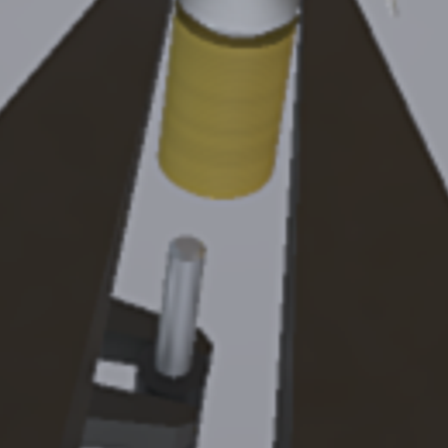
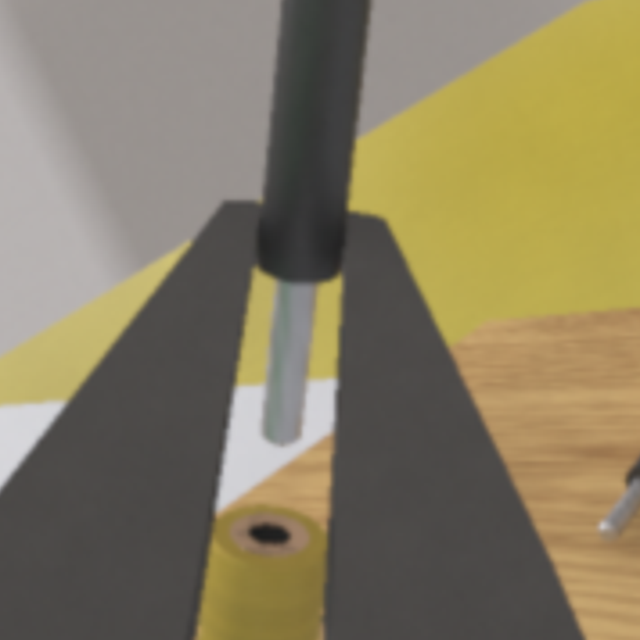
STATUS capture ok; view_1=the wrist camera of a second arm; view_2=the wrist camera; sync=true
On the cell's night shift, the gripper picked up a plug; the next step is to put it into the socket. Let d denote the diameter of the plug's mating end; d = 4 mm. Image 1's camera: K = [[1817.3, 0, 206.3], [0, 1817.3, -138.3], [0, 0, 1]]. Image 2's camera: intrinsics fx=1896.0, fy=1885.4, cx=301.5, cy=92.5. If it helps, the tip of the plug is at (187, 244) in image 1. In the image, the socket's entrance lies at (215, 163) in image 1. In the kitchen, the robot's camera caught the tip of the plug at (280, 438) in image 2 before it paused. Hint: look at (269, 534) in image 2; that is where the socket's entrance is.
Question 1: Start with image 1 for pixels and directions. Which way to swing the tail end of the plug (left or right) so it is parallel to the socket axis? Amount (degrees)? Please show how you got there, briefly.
Tip at (187, 244)
20 mm back along its center line: (170, 379)
If it were straight, that would be at (170, 379)
The difference has a component of 0.0 px left
At about 9.0 px/mm, that's 0.0 / 9.0 = 0.0 mm
Its tail end leans asin(0.0 / 20) = 0° that way
So: 0°
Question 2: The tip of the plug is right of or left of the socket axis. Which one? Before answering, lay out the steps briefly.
Tip at (187, 244), socket at (215, 163)
Gap along the axis ≈ 11.6 mm
Pushed straight in, it lands at (198, 159)
Its miss has a component of 17.3 px left
Scale that way ≈ 9.78 px/mm
Offset = 17.3 / 9.78 = 1.8 mm
So: left
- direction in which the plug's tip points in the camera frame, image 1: [0.10, -0.86, -0.50]
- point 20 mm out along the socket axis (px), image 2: (288, 351)
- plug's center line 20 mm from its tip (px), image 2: (300, 247)
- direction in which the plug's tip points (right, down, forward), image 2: [-0.10, 0.95, 0.31]
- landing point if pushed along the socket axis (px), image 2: (269, 544)
